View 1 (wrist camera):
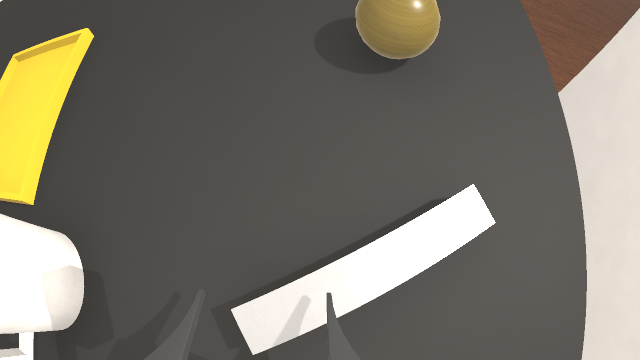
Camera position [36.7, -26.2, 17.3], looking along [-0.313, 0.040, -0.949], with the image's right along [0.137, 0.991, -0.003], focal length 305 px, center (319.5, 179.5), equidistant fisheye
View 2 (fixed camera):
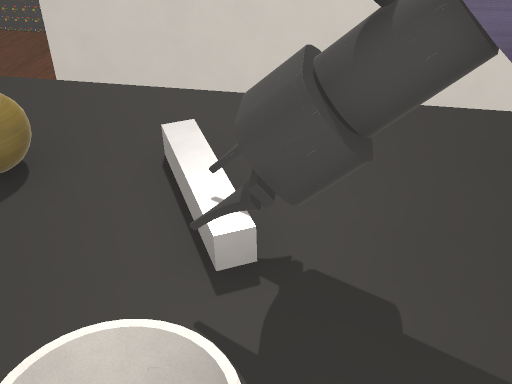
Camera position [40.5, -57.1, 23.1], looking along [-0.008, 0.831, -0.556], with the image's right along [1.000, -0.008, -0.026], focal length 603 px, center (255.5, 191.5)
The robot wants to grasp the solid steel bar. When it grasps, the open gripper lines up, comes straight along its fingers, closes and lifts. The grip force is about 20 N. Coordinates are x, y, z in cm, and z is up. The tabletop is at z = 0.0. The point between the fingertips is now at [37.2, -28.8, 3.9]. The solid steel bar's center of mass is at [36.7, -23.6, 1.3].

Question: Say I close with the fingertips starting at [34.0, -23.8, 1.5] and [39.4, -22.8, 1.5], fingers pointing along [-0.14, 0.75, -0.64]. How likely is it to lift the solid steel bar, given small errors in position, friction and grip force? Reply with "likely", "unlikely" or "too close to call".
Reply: likely
